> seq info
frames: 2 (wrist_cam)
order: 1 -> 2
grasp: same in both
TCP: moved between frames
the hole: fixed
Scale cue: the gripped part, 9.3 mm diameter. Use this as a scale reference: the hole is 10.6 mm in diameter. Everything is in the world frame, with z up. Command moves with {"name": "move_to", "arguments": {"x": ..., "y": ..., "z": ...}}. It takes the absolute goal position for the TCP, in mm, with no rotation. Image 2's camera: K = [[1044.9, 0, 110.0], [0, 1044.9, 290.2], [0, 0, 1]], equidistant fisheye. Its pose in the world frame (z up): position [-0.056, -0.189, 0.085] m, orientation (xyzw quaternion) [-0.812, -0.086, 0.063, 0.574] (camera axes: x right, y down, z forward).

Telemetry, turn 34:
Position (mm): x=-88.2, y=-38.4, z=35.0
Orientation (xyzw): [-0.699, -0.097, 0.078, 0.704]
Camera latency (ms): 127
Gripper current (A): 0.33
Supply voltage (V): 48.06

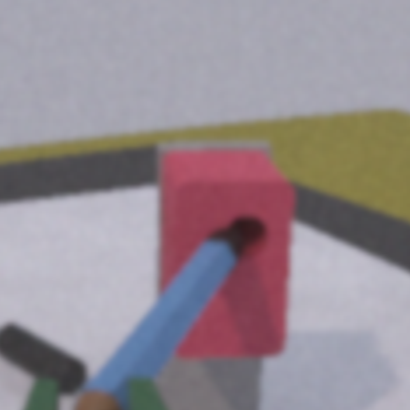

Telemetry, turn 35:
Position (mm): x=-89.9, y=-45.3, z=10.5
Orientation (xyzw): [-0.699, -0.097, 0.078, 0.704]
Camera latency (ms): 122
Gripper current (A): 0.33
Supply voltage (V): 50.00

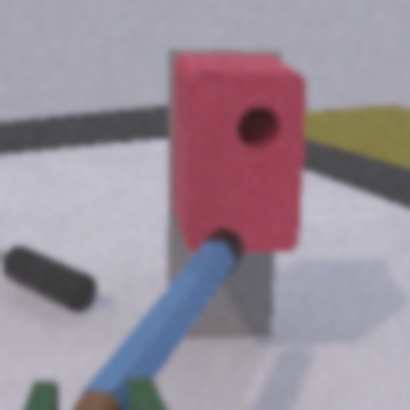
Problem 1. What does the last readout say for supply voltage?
50.00 V

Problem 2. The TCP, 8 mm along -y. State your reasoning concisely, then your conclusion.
Now at x=-89.9, y=-45.3, z=10.5
Move by x=0.0, y=-8.0, z=0.0
x: -89.9 + 0.0 = -89.9
y: -45.3 - 8.0 = -53.3
z: 10.5 + 0.0 = 10.5
Answer: {"name": "move_to", "arguments": {"x": -89.9, "y": -53.3, "z": 10.5}}

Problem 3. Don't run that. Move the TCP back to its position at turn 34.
{"name": "move_to", "arguments": {"x": -88.2, "y": -38.4, "z": 35.0}}
